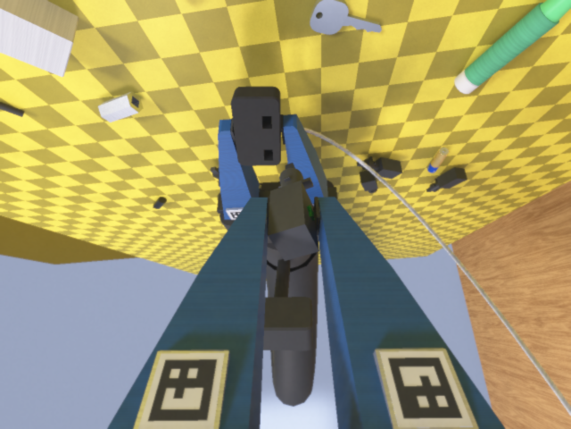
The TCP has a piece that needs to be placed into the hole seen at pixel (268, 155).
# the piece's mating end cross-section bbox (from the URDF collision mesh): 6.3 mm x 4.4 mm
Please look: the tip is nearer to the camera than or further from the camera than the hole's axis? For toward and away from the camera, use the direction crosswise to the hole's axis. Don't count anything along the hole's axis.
Nearer
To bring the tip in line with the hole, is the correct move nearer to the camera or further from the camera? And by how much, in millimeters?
Further, 3.4 mm
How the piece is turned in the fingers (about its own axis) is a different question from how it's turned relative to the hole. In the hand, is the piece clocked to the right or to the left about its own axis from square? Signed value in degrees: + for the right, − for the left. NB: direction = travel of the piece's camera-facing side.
-23
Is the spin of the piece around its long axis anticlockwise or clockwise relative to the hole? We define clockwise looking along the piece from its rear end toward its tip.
Anticlockwise
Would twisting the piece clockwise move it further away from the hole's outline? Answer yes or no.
No
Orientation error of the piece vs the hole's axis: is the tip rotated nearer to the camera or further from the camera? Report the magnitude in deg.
0°
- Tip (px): (291, 168)
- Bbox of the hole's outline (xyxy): [263, 149, 273, 160]
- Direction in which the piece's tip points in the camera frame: [-0.01, -0.67, 0.74]
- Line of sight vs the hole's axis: 31°
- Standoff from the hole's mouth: 18.4 mm
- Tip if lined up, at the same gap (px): (267, 172)
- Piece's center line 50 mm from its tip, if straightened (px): (293, 234)
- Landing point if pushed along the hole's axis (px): (290, 150)
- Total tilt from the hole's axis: 0°
